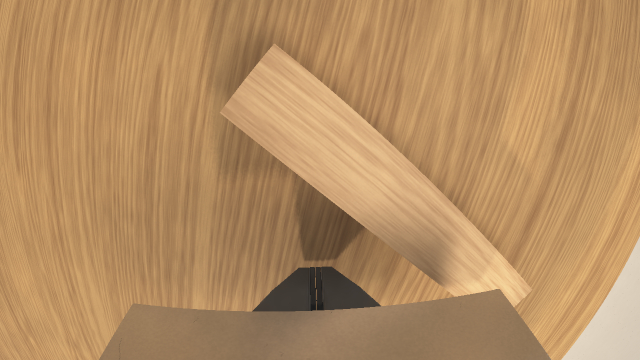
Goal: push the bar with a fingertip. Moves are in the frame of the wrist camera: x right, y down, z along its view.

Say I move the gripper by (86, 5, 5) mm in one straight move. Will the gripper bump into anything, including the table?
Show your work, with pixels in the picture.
Path of the gripper's tip: (315, 275) to (482, 272)
Height above the table: 6 mm to 6 mm
After 33 mm, a finger hits the bar at (441, 286).
Answer: Yes.
